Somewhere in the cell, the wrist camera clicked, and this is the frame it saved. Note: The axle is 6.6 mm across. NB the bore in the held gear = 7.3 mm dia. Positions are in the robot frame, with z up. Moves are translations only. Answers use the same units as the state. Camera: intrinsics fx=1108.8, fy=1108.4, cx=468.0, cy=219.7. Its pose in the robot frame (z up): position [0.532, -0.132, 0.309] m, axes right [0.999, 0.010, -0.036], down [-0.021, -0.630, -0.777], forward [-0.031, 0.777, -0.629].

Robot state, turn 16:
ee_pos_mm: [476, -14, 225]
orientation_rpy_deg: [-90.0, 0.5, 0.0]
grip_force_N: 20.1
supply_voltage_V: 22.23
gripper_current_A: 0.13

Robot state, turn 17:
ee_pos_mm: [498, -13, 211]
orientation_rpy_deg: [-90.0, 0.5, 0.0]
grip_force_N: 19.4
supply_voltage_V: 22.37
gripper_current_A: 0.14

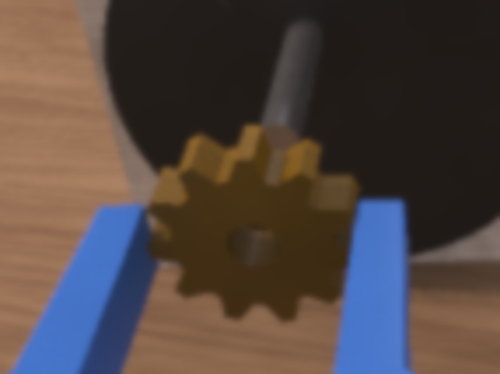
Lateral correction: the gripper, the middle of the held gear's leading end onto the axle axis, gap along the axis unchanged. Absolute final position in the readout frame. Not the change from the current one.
[497, -13, 208]
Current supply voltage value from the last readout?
22.37 V
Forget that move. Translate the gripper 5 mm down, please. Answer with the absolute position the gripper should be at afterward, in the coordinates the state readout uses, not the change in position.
[498, -13, 206]
